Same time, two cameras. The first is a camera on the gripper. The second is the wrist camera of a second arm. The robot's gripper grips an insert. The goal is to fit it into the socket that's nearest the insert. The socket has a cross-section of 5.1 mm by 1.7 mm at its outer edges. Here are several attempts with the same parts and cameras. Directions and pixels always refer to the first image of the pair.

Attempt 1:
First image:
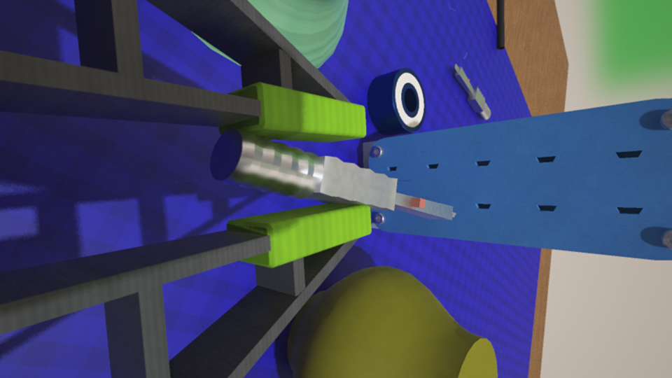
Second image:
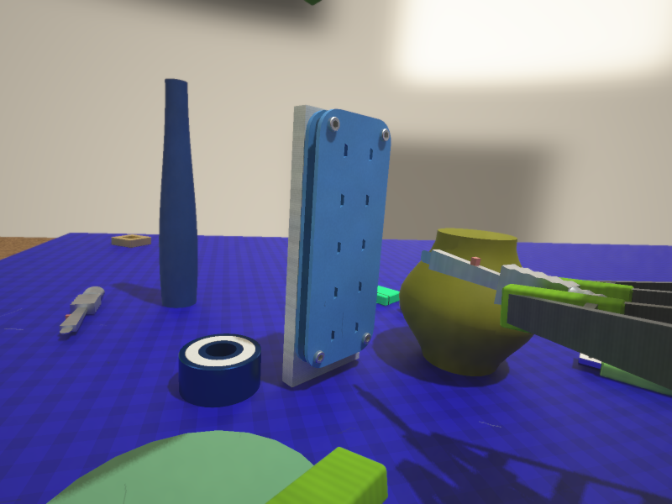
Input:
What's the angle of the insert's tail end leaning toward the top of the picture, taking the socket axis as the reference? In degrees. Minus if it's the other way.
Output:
+13
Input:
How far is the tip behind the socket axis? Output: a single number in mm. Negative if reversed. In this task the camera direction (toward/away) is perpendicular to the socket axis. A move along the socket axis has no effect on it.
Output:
-0.9
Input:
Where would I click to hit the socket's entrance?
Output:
(483, 206)
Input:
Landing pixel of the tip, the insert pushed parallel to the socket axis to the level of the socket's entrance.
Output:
(486, 207)

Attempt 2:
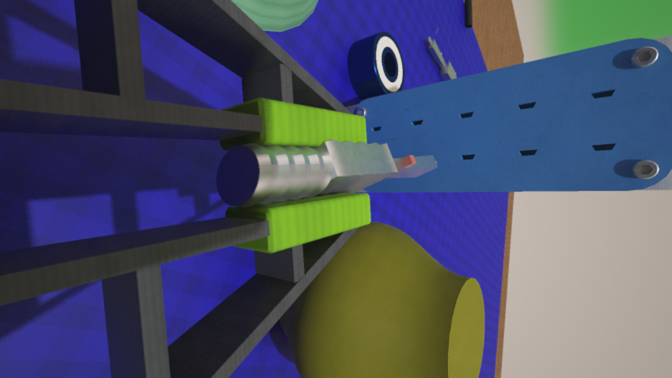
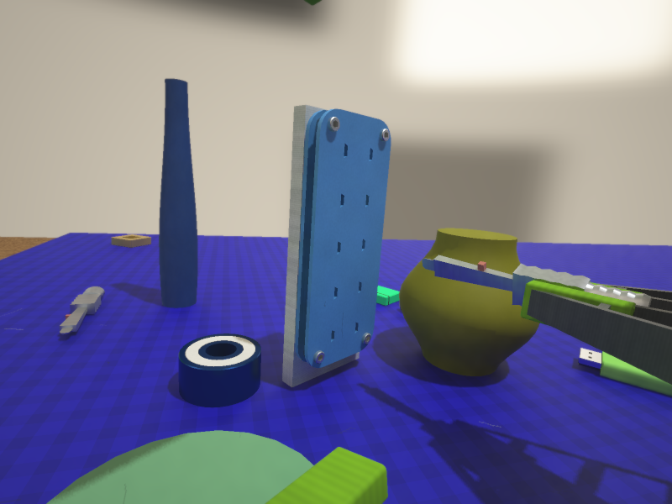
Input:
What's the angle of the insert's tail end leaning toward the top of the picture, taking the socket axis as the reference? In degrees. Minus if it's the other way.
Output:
0
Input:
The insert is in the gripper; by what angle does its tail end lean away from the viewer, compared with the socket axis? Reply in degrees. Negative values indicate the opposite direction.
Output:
0
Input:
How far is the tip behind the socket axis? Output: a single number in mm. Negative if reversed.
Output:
+1.9
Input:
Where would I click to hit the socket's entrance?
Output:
(467, 157)
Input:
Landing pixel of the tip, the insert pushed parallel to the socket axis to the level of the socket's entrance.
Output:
(461, 164)
